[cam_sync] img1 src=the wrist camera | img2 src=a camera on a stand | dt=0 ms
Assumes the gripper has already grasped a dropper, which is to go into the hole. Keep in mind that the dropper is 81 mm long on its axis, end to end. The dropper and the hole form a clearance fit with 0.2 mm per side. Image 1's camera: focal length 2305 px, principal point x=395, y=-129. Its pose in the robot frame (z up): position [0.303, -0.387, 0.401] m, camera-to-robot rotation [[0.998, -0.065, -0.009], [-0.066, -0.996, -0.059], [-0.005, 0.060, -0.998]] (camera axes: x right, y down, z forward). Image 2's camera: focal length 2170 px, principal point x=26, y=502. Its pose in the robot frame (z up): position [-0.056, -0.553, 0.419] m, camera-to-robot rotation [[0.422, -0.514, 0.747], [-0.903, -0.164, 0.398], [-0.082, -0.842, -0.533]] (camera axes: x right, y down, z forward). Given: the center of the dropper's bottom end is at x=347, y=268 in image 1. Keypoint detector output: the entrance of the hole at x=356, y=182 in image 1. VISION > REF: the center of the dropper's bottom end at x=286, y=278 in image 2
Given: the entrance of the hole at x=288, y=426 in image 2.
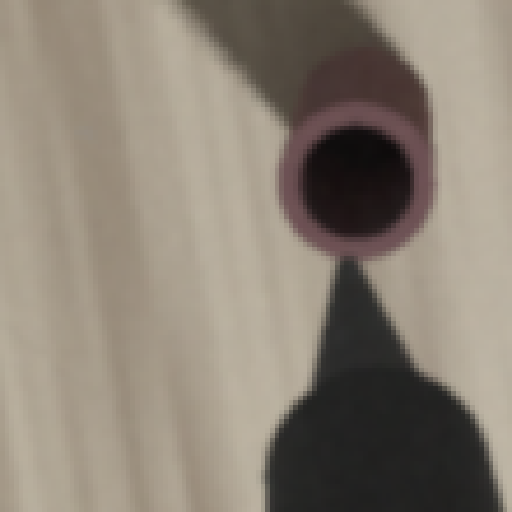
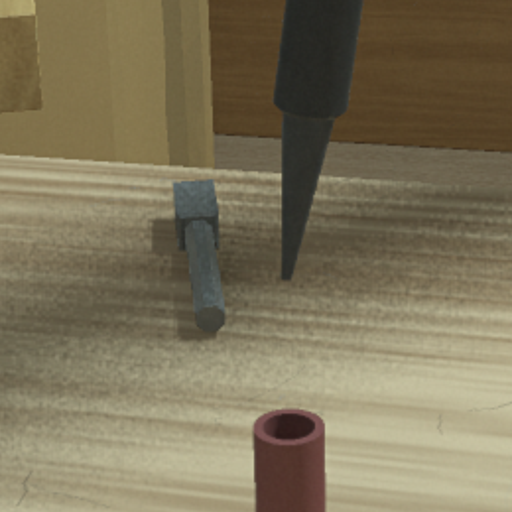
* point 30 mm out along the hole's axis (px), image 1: x=347, y=259
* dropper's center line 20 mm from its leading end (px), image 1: x=363, y=373
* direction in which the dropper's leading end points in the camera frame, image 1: [-0.07, -0.18, 0.98]
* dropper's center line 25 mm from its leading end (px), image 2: x=303, y=156
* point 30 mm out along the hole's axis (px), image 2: x=286, y=291
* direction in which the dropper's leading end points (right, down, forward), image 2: [-0.06, 0.85, 0.53]
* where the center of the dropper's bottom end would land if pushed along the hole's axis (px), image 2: x=289, y=426
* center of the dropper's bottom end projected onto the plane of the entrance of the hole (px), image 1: x=357, y=183
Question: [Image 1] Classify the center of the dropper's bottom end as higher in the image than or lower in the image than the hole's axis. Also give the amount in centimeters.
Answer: lower, 0.01 cm
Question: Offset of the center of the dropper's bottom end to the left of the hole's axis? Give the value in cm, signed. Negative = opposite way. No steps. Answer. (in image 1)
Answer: -0.01
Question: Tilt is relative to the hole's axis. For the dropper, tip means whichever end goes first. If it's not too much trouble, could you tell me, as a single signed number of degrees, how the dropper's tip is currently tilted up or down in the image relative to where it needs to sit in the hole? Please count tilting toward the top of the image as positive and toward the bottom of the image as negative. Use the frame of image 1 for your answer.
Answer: +7°
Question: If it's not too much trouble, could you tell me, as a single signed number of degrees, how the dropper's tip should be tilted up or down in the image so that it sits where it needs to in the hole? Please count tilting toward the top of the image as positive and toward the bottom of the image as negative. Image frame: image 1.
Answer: -7°
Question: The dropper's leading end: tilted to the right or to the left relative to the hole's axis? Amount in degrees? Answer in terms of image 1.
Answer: left, 4°
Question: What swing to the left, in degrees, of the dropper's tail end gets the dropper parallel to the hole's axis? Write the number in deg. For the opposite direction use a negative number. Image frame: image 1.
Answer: 4
